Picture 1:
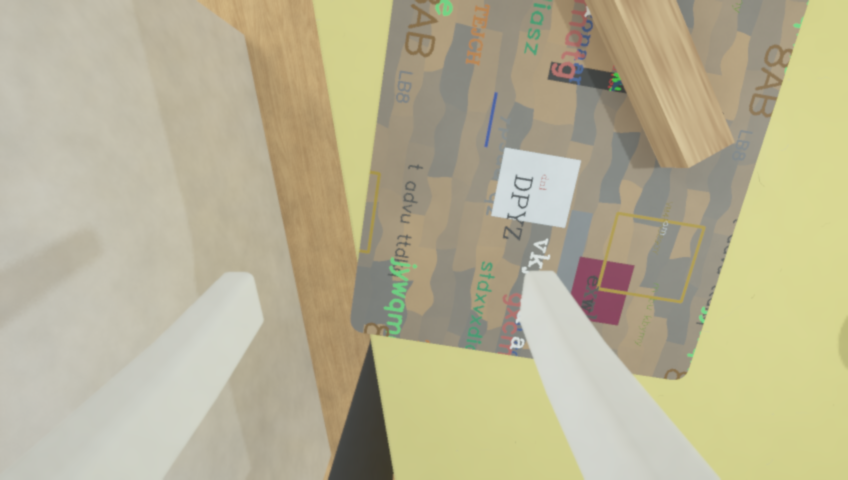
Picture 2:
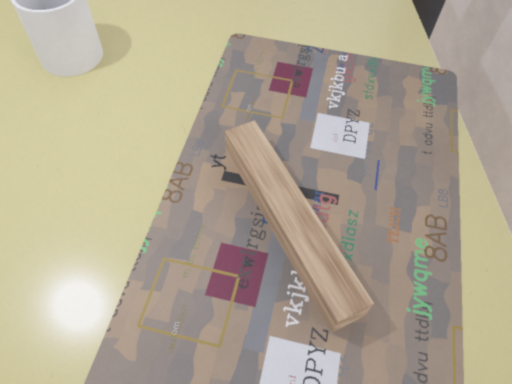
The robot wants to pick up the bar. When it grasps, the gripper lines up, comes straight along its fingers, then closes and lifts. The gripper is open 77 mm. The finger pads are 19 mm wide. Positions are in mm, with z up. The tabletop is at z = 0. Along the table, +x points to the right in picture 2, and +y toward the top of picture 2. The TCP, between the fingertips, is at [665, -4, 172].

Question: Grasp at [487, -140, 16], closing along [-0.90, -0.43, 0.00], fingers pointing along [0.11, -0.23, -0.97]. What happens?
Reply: A finger hits the bar on the way in.
